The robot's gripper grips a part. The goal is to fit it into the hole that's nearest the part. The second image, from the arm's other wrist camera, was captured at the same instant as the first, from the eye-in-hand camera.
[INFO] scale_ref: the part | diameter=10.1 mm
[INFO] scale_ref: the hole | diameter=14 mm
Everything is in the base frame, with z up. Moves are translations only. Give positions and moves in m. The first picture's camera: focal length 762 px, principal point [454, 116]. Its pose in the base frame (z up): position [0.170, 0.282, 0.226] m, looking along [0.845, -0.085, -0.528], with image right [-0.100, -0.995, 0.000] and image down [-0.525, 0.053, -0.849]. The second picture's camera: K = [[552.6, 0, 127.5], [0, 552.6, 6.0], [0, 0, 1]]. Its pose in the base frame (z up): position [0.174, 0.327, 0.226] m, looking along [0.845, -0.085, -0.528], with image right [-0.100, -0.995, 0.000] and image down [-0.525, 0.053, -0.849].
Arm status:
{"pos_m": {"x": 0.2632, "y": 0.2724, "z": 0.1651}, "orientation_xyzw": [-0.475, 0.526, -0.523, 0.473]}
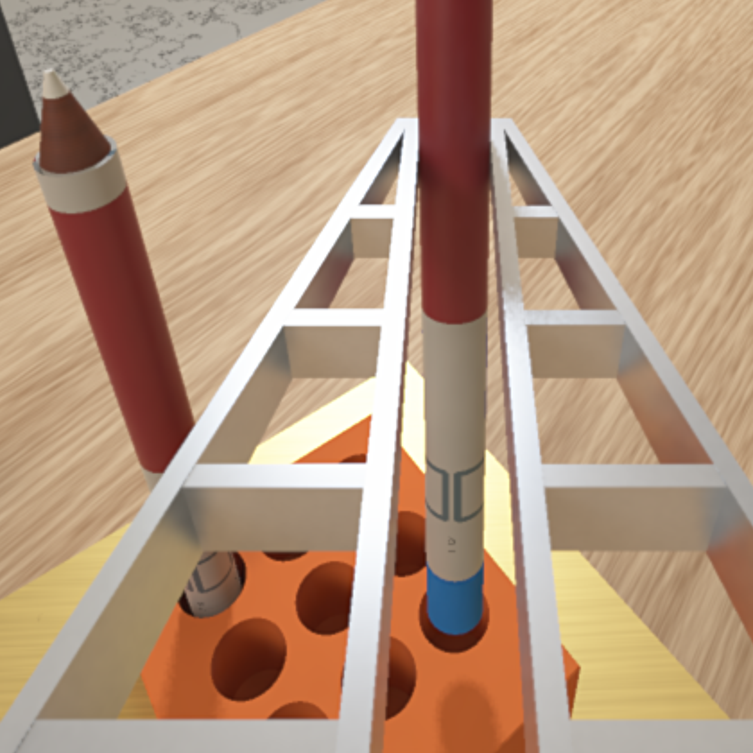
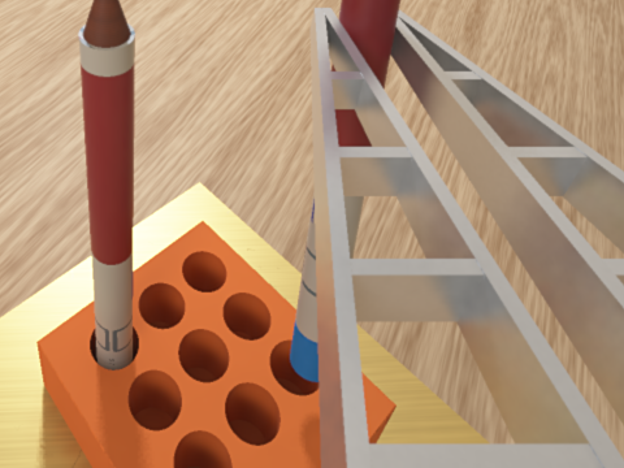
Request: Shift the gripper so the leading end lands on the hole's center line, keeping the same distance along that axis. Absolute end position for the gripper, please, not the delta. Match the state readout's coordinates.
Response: {"x": 0.2686, "y": 0.2721, "z": 0.1651}
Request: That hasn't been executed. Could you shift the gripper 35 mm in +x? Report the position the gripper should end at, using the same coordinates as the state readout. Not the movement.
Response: {"x": 0.2982, "y": 0.2724, "z": 0.1651}
